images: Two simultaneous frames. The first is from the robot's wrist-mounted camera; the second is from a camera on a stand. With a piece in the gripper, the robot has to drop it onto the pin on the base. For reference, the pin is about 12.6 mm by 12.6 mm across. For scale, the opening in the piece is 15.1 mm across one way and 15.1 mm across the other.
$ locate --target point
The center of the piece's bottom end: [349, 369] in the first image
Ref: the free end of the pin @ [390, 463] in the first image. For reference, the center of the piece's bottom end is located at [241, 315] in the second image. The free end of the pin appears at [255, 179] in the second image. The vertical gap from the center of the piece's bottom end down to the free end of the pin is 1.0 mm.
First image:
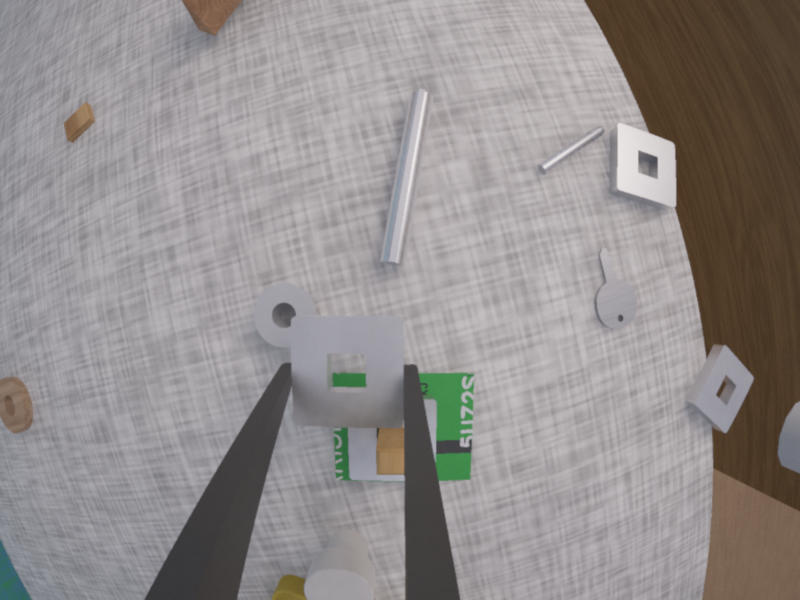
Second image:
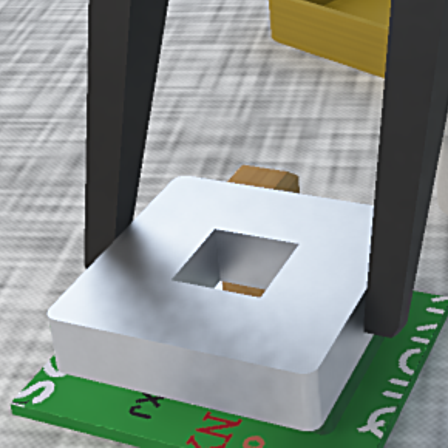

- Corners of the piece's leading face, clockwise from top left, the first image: [297, 315], [403, 315], [403, 421], [299, 418]
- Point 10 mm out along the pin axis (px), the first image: [390, 472]
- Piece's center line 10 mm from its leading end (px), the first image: [346, 373]
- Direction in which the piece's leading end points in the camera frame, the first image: [0.00, 0.02, 1.00]
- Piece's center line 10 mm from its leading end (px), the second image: [236, 262]
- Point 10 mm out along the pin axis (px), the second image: [251, 134]
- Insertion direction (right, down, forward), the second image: [0.07, 0.91, 0.42]
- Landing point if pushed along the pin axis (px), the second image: [242, 320]
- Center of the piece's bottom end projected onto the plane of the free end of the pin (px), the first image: [350, 368]
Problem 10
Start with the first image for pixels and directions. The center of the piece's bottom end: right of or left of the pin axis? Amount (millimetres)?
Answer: 27 mm left
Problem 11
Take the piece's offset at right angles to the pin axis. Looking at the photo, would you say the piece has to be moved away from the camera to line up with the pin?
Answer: Yes
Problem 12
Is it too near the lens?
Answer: Yes
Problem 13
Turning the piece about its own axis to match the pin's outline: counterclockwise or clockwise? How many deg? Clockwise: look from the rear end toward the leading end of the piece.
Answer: 0°
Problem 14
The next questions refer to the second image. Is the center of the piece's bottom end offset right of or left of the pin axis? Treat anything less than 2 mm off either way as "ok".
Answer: Left
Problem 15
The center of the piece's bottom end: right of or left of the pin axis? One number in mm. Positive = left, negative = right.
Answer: 5
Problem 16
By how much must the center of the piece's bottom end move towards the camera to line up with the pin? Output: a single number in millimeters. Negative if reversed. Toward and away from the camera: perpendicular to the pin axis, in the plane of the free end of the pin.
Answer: -44
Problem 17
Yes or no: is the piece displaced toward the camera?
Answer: Yes
